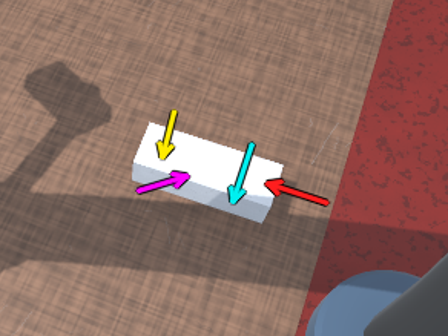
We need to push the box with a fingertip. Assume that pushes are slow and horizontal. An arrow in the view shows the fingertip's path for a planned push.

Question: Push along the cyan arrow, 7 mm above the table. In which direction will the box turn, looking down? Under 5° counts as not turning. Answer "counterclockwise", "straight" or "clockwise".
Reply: clockwise

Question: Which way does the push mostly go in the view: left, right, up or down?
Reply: down

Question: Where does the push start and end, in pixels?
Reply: From (252, 144) to (233, 201)
